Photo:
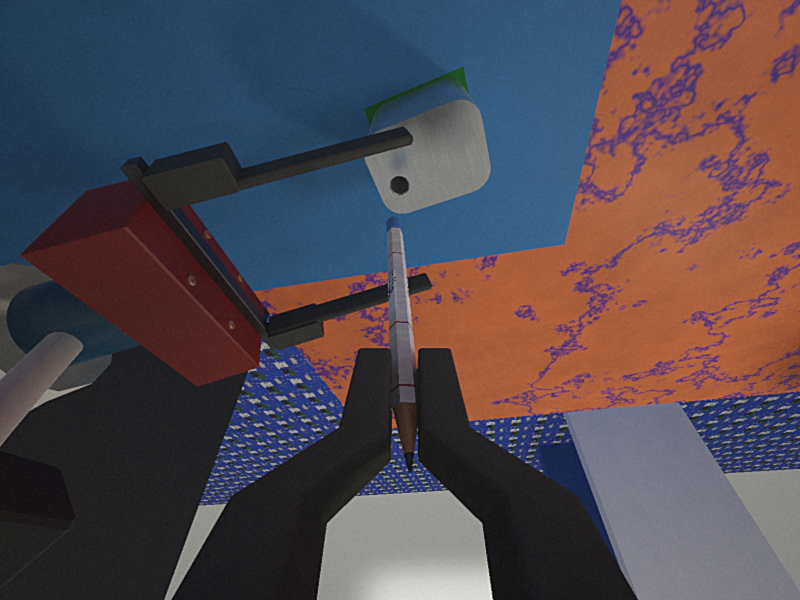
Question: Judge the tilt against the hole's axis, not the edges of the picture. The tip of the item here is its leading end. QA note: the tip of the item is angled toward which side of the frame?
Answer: Left
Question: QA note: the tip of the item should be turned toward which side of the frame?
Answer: Right
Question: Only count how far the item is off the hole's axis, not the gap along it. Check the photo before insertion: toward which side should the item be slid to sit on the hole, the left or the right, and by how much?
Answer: The right, 2 mm
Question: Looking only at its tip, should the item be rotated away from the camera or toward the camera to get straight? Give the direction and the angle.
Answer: Toward the camera, 4°
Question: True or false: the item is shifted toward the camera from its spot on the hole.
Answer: False
